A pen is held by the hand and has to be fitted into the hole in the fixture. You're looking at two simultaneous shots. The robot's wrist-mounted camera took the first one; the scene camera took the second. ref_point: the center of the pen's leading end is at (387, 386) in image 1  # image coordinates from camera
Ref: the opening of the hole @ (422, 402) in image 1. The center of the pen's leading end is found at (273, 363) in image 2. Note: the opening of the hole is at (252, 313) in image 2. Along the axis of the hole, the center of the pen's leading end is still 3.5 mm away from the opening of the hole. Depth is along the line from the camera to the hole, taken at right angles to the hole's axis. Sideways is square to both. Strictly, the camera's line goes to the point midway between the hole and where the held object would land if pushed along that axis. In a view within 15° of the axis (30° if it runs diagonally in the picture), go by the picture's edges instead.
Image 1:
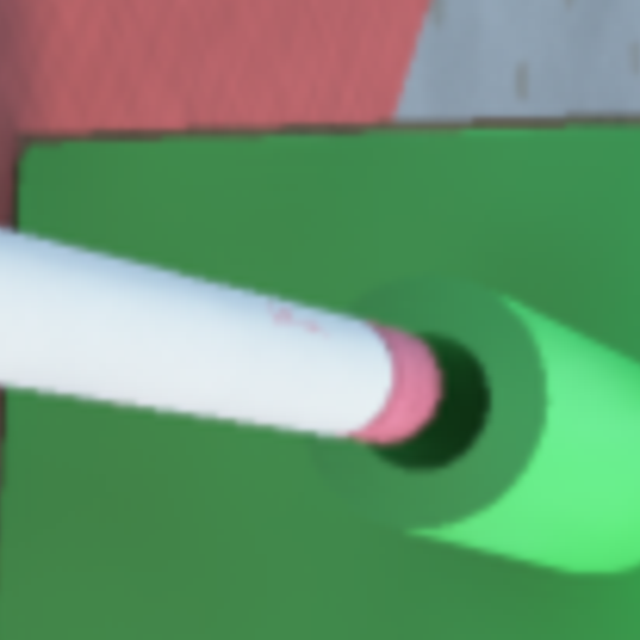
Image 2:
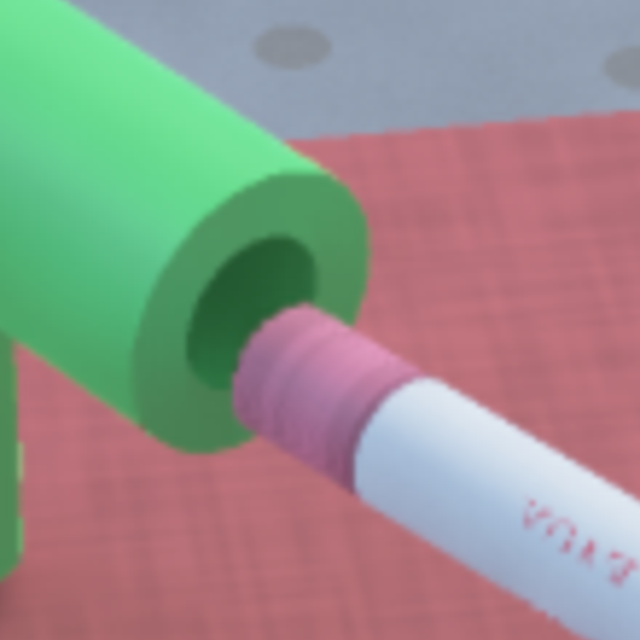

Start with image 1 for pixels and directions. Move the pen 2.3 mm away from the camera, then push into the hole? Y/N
No. That move goes the wrong way. Tilt the pen's back end 3° up in the image, pivoting on its leading end. Shift the pen 2.3 mm towards the camera. Then guide it straight in.
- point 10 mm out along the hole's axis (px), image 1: (385, 388)
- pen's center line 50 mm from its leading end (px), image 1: (163, 340)
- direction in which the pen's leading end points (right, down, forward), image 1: [0.44, 0.00, 0.90]
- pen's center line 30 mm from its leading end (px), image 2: (572, 546)
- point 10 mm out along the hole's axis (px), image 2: (343, 374)
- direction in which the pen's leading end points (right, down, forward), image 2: [-0.66, -0.40, 0.64]
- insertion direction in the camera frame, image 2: [-0.62, -0.42, 0.66]
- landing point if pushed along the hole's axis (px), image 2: (242, 341)
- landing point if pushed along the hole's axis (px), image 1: (400, 390)
